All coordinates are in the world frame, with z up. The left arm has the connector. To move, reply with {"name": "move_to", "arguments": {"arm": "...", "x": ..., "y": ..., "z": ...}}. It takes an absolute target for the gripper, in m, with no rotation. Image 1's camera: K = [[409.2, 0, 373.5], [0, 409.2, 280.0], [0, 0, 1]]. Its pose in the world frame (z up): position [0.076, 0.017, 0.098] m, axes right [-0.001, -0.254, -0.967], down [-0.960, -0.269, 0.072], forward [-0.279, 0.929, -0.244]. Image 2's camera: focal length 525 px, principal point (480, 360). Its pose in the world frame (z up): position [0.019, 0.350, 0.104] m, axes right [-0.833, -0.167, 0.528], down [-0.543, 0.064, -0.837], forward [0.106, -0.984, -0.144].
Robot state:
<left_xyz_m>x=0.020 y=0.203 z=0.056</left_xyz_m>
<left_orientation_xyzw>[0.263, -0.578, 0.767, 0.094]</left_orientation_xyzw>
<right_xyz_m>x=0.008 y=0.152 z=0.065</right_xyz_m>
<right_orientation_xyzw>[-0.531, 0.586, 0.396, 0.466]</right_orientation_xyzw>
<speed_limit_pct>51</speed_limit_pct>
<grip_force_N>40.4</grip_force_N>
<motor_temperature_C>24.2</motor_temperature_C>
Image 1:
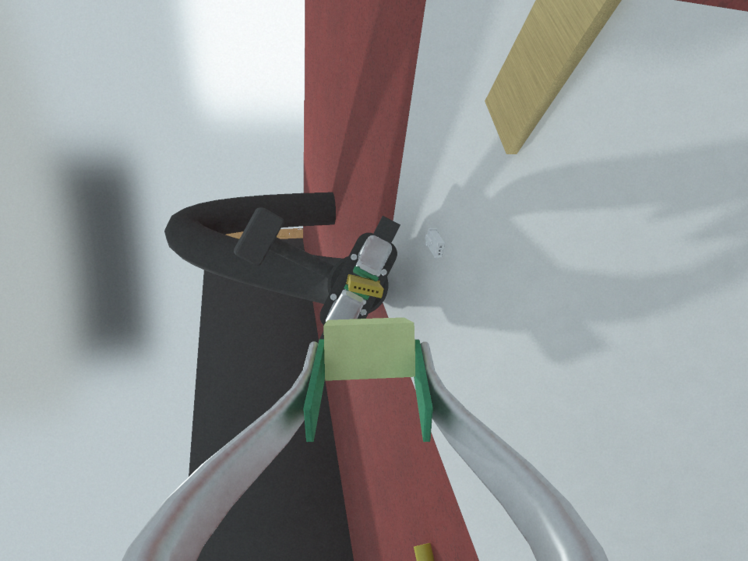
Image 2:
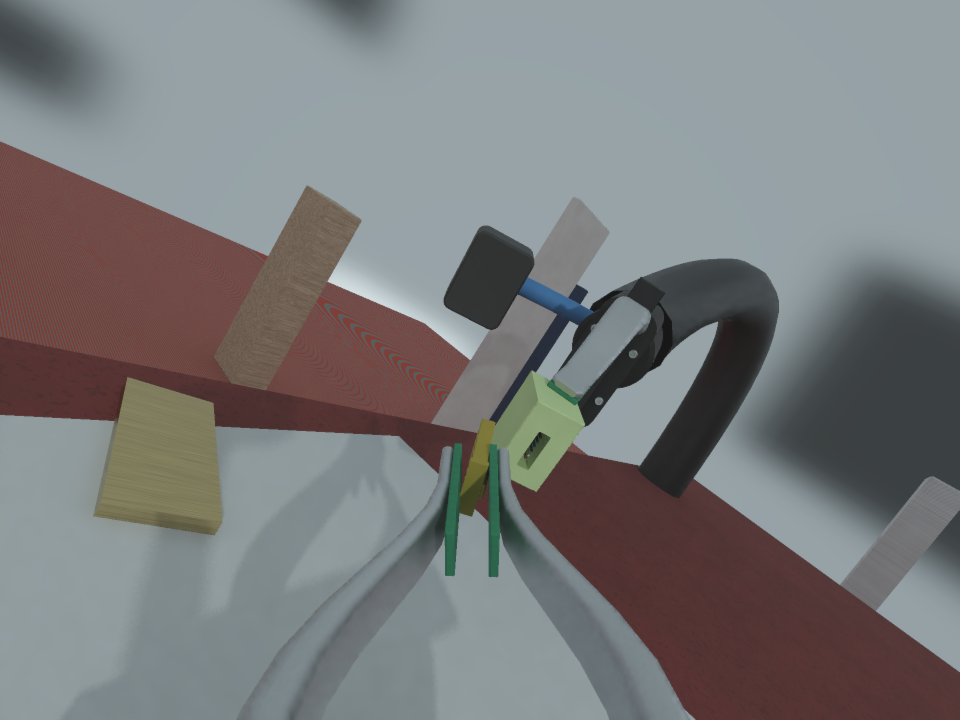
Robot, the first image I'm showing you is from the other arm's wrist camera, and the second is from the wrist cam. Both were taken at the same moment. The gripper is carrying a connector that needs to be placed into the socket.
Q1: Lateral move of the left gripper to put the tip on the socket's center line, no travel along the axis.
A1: {"name": "move_to", "arguments": {"arm": "left", "x": 0.000, "y": 0.197, "z": 0.056}}
